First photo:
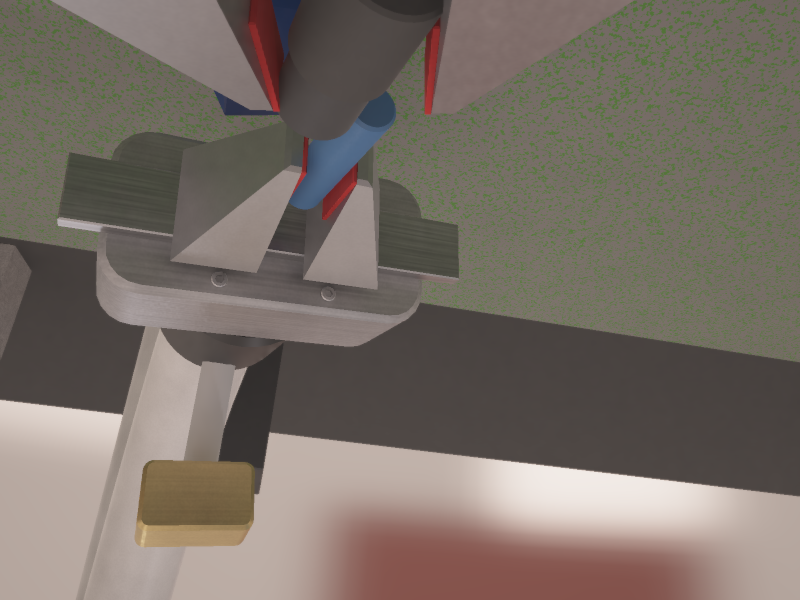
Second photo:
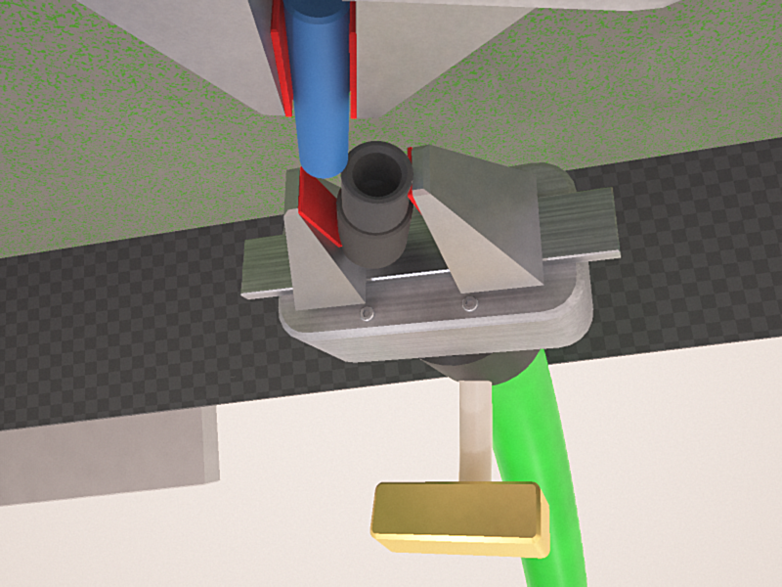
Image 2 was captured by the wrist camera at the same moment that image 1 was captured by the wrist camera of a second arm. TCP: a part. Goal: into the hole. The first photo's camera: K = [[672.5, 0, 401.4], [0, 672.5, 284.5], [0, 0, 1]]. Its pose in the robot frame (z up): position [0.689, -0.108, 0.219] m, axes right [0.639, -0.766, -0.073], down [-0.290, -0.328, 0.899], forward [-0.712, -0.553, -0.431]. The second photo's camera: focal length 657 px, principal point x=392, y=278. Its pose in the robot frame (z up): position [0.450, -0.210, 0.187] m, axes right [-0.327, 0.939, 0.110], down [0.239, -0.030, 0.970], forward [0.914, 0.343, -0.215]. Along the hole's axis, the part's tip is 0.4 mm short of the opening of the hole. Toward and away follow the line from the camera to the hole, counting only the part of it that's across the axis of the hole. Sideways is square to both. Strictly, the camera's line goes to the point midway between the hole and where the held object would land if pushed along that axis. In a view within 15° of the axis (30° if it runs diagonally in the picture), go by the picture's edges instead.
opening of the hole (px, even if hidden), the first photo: x=314, y=102
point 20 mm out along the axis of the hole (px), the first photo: x=289, y=146
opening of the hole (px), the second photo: x=377, y=172
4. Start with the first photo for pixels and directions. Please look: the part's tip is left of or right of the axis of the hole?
right
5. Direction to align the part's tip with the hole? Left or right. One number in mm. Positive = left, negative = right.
10.4
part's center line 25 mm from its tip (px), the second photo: x=321, y=94
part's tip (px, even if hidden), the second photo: x=323, y=158
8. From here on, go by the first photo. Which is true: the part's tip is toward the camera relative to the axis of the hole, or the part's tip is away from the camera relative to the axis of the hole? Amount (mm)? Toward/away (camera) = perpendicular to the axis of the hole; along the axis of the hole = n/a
8.3 mm away
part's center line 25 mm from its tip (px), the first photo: x=334, y=152
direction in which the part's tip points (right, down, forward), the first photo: [0.42, -0.23, -0.88]
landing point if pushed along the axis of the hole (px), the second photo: x=323, y=159
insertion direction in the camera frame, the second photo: [-0.05, 0.32, 0.95]
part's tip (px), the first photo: x=373, y=105
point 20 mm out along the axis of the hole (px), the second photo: x=380, y=127
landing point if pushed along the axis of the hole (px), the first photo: x=373, y=104
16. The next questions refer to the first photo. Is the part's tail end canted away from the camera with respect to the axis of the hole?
yes
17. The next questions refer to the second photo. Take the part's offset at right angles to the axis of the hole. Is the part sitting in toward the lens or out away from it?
out
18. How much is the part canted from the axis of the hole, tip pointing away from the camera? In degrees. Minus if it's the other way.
-3
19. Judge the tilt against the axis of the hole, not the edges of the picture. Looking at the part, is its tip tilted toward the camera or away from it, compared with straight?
toward
